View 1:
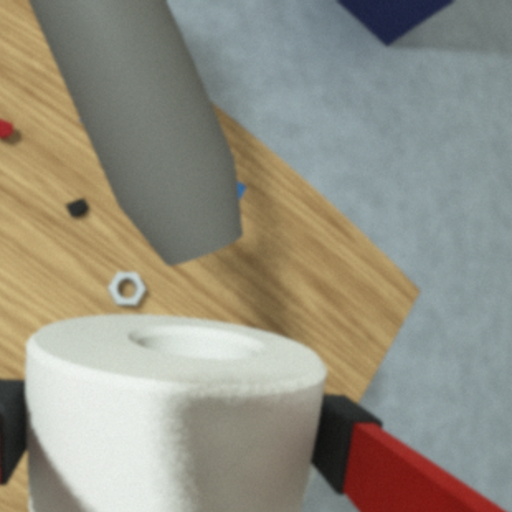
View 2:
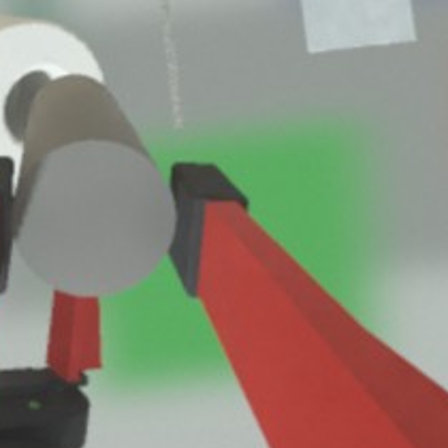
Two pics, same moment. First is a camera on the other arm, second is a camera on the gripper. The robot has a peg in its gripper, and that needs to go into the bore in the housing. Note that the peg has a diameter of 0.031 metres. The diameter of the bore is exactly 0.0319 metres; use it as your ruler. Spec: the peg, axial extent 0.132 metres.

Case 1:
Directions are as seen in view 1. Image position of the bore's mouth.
(197, 340)
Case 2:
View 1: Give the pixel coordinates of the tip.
(204, 248)
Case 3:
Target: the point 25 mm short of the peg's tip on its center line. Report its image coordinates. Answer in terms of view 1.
(166, 158)
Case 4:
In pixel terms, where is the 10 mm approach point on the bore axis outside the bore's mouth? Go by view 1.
(201, 302)
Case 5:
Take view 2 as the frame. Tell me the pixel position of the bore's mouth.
(42, 109)
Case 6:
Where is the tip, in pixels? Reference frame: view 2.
(72, 109)
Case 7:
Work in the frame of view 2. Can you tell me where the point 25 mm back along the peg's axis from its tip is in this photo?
(74, 121)
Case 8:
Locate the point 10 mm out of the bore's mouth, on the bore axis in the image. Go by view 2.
(54, 113)
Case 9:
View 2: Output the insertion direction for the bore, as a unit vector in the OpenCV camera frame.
[-0.60, -0.24, 0.77]
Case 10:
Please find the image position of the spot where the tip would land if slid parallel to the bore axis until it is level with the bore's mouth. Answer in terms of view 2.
(43, 100)
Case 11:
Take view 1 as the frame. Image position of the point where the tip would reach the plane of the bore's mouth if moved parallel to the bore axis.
(195, 337)
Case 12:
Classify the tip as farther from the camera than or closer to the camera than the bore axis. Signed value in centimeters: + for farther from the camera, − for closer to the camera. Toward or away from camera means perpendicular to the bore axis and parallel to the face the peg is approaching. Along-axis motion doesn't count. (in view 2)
-0.11
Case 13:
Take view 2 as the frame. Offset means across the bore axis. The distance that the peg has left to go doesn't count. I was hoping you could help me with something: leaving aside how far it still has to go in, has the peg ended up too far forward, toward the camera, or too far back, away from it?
forward
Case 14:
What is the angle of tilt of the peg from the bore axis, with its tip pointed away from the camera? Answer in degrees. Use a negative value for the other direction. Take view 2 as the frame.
28
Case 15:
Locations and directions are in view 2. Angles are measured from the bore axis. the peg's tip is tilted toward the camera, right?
no
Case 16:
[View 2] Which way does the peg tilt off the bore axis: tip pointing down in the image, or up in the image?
Up
